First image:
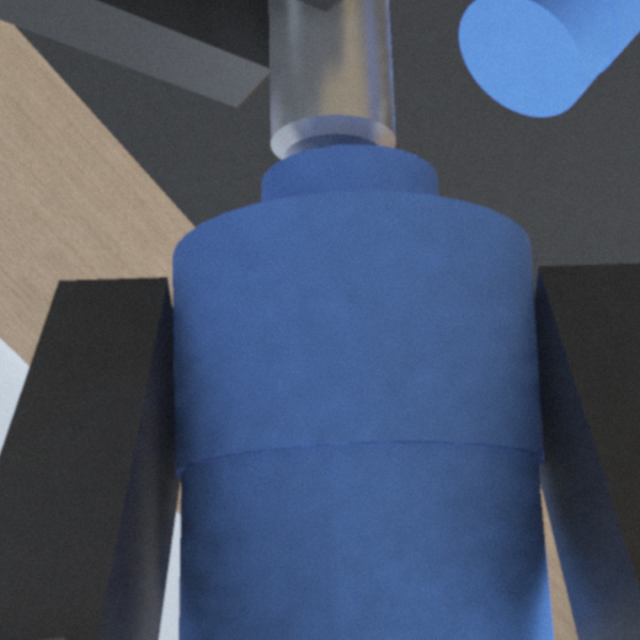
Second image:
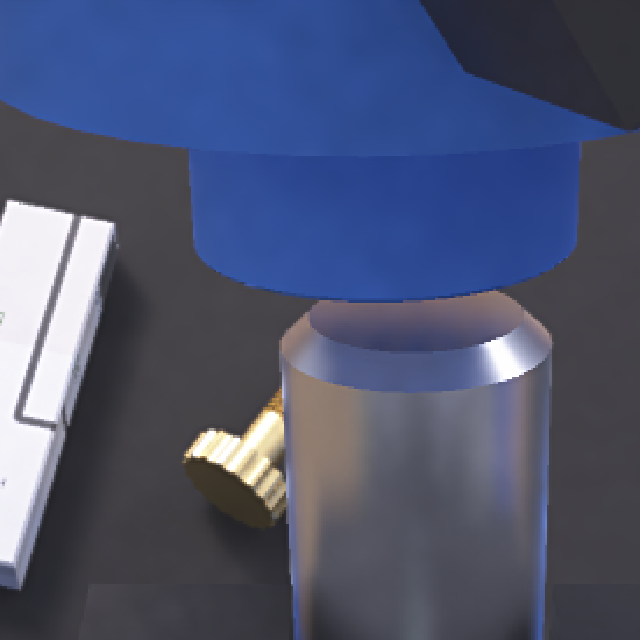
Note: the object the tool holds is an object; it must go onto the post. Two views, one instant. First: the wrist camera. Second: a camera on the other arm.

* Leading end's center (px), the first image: (349, 182)
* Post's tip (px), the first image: (334, 156)
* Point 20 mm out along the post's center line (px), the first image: (338, 297)
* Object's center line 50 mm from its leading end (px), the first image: (363, 569)
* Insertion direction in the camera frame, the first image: [-0.04, -0.96, 0.29]
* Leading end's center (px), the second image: (385, 240)
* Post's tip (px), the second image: (415, 314)
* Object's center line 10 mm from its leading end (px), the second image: (383, 75)
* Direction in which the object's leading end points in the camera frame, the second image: [0.02, 0.87, 0.49]
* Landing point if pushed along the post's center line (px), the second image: (386, 307)
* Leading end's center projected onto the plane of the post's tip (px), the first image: (348, 153)
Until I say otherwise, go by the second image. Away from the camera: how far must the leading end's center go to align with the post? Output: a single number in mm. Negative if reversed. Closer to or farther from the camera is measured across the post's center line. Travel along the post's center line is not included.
-1.3
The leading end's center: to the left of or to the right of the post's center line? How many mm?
Left, 1.8 mm
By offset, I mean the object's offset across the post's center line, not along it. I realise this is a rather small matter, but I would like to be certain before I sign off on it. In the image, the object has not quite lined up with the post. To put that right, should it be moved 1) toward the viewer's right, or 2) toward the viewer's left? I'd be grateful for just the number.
1
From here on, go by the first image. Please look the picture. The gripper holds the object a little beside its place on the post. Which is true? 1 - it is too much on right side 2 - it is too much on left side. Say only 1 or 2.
1
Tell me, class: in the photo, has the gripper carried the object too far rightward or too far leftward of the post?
It has carried it too far rightward.
